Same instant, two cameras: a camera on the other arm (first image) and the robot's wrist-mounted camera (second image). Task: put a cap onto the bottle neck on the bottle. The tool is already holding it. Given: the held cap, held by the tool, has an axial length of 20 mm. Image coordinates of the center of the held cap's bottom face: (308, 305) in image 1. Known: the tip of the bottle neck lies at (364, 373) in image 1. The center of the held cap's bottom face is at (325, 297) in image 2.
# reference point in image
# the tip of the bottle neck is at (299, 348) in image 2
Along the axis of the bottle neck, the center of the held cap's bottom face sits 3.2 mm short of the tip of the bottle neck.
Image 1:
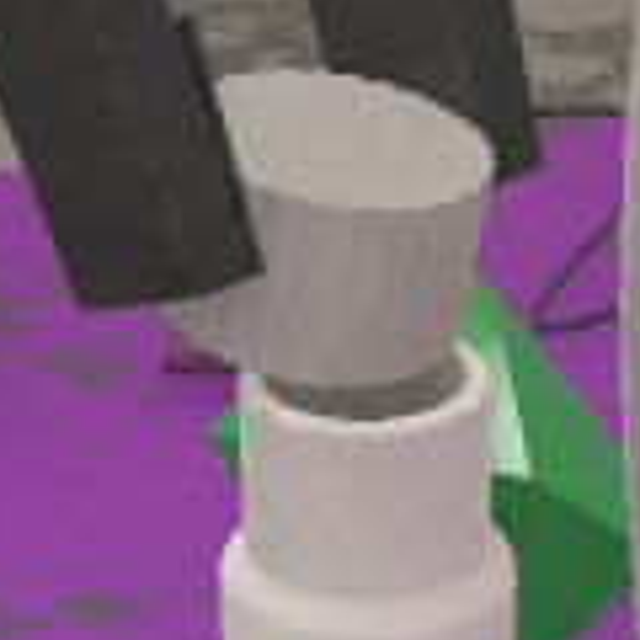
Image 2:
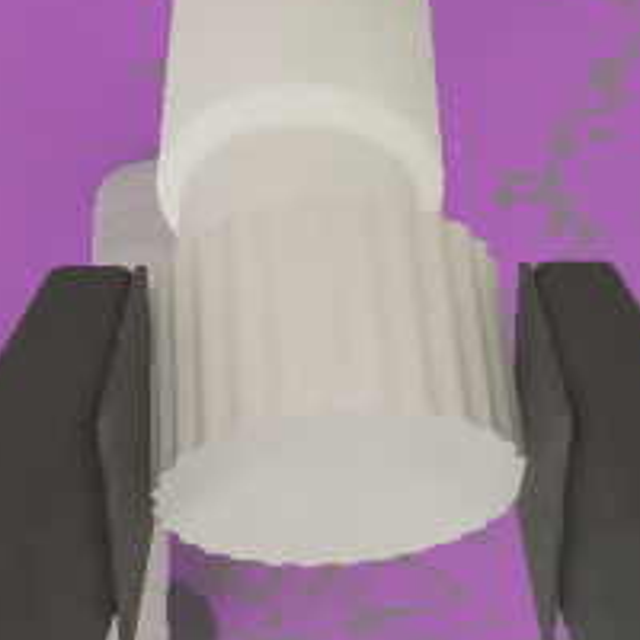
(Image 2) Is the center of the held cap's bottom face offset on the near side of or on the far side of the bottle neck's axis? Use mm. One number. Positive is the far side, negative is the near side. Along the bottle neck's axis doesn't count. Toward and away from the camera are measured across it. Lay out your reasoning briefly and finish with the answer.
Image 2: leading end at (325, 297), bottle neck at (299, 348)
Image 1: leading end at (308, 305), bottle neck at (364, 373)
Let g be the gap along the axis, d the offset away from image 2's camera, and s the offset to the right in image 2
s ≈ 2.4 mm
In image 2 it looks -4.7 mm out along the axis: 0.77 g + 0.64 d - 0.01 s = -4.7
In image 1 it looks 7.2 mm out along the axis: 0.9 g - 0.32 d + 0.29 s = 7.2
Solving: g = 3.2 mm, d = -11.2 mm
Answer: -11.2
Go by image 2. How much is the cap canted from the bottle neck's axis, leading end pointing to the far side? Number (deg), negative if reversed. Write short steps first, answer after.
If it were straight, the cap would be seen about 48° from end-on
It's seen about 59° from end-on
Its tail end leans 59 - 48 = 11° to the far side, so its leading end points to the near side
Answer: -11
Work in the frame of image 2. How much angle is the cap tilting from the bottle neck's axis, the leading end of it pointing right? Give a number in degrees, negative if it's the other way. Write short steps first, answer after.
Leading end at (325, 297)
10 mm back along its center line: (332, 393)
If it were straight, that would be at (325, 382)
The difference has a component of 7.5 px right
At about 11.34 px/mm, that's 7.5 / 11.34 = 0.7 mm
Its tail end leans asin(0.7 / 10) = 4° that way, so its leading end points left
Answer: -4
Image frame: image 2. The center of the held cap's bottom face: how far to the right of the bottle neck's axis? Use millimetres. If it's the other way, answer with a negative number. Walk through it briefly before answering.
Leading end at (325, 297), bottle neck at (299, 348)
Gap along the axis ≈ 3.2 mm
Pushed straight on, it lands at (324, 272)
Its miss has a component of 24.9 px right
Scale that way ≈ 10.41 px/mm
Offset = 24.9 / 10.41 = 2.4 mm
Answer: +2.4
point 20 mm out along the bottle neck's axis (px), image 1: (362, 188)
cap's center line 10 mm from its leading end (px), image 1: (322, 221)
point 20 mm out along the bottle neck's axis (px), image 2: (298, 518)
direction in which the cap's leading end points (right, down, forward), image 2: [-0.09, -0.87, 0.49]
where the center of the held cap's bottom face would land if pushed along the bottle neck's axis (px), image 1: (309, 333)
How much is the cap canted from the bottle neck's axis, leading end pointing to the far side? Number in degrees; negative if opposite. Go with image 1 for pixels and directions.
+5
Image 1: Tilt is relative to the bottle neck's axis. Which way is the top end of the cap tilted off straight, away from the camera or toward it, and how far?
Toward the camera, 5 degrees
